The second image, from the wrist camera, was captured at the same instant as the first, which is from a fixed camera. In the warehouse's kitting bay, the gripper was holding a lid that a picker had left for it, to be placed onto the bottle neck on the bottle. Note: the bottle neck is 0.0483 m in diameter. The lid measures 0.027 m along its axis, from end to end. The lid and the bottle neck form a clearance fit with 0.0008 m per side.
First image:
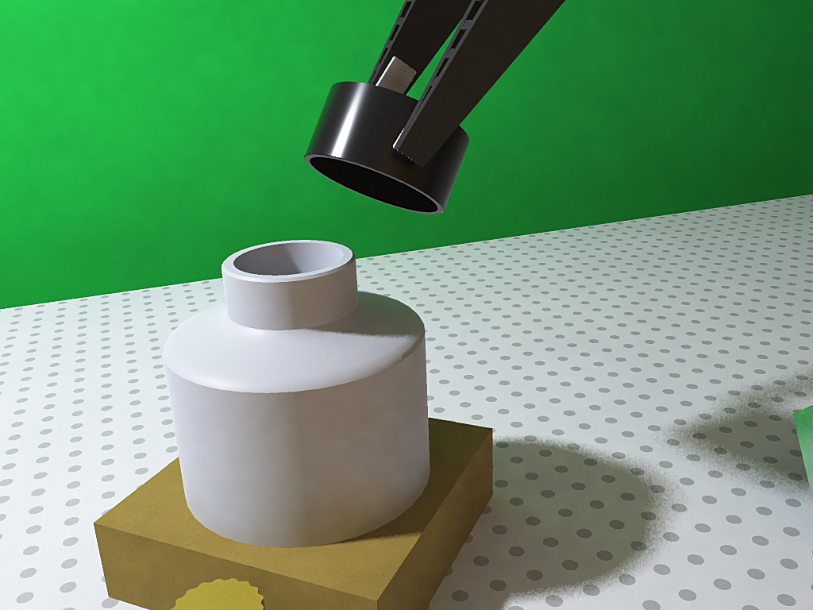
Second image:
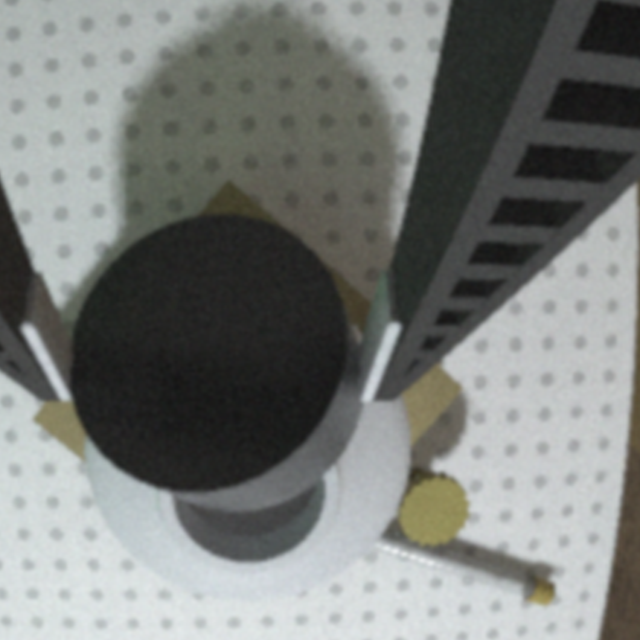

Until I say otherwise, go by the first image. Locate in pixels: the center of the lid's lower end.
(373, 185)
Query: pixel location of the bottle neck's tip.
(288, 257)
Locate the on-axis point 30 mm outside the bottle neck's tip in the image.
(280, 176)
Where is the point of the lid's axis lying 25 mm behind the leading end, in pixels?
(397, 123)
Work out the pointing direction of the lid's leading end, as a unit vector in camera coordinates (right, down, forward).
[-0.35, 0.94, -0.07]
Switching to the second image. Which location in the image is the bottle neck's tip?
(248, 494)
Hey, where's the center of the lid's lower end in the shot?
(240, 385)
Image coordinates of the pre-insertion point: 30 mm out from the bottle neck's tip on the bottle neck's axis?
(249, 543)
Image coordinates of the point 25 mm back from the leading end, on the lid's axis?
(203, 349)
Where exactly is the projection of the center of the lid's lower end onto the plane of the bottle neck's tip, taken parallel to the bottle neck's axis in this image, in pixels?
(240, 364)
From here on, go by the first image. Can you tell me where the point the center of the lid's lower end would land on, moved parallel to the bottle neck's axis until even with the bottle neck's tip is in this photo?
(377, 245)
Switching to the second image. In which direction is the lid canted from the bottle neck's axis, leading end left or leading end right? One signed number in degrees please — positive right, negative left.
15
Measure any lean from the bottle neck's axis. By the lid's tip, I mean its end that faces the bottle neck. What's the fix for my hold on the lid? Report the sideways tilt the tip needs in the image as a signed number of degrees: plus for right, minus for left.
-15°
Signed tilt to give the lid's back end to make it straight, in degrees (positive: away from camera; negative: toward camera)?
+30°
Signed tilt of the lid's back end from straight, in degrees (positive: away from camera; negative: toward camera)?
-30°
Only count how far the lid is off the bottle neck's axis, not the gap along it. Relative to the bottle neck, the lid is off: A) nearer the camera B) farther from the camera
A
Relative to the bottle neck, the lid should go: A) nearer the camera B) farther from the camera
B
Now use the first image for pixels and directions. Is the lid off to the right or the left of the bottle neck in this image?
The right
